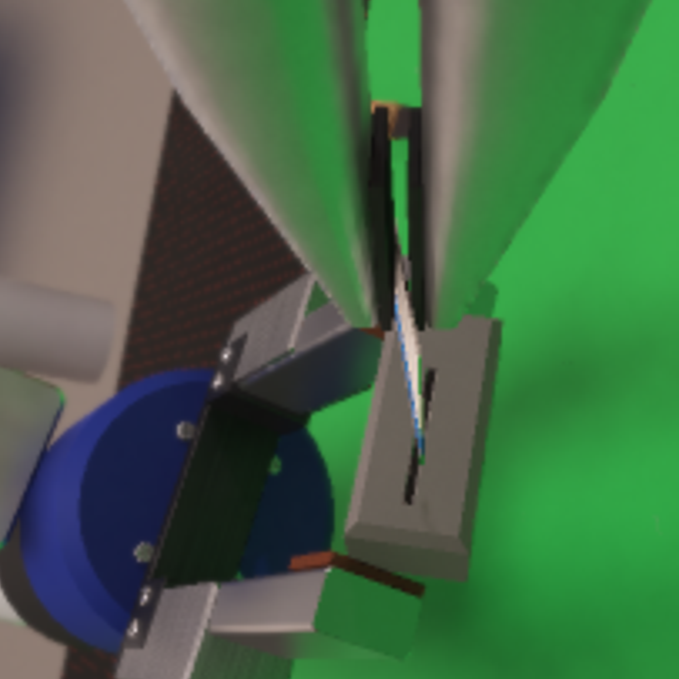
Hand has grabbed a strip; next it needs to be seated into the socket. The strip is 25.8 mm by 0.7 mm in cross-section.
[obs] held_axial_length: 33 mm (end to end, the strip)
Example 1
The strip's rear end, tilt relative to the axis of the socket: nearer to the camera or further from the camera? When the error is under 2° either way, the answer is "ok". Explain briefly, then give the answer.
Leading end at (409, 389)
30 mm back along its center line: (404, 284)
If it were straight, that would be at (404, 280)
The difference has a component of 4.6 px nearer to the camera
At about 6.24 px/mm, that's 4.6 / 6.24 = 0.7 mm
Its rear end leans asin(0.7 / 30) = 1° that way, so its leading end points further from the camera
Final answer: ok

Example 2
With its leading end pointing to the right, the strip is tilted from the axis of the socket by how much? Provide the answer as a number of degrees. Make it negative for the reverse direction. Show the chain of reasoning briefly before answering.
Leading end at (409, 389)
30 mm back along its center line: (404, 284)
If it were straight, that would be at (404, 280)
The difference has a component of 0.4 px to the left
At about 7.56 px/mm, that's 0.4 / 7.56 = 0.1 mm
Its rear end leans asin(0.1 / 30) = 0° that way
Final answer: 0

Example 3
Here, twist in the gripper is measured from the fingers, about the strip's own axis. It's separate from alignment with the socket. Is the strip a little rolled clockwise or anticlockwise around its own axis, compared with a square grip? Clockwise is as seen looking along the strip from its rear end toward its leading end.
Anticlockwise

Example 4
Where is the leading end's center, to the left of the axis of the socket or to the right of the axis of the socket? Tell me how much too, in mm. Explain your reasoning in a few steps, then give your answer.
Leading end at (409, 389), socket at (420, 433)
Gap along the axis ≈ 22.6 mm
Pushed straight in, it lands at (412, 453)
Its miss has a component of 8.4 px to the left
Scale that way ≈ 5.75 px/mm
Offset = 8.4 / 5.75 = 1.5 mm
Final answer: Left, 1.5 mm

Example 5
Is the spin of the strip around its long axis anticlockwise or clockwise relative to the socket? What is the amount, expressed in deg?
Anticlockwise, 18°

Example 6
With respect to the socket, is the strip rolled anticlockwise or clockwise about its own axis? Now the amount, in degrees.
Anticlockwise, 18°

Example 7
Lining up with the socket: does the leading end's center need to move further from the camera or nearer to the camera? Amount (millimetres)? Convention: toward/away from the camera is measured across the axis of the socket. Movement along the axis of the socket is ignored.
Further, 3.7 mm

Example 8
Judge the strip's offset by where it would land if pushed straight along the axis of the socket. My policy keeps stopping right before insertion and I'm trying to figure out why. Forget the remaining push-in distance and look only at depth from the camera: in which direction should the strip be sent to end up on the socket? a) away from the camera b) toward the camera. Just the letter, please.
a
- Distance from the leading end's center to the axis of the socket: 4.0 mm
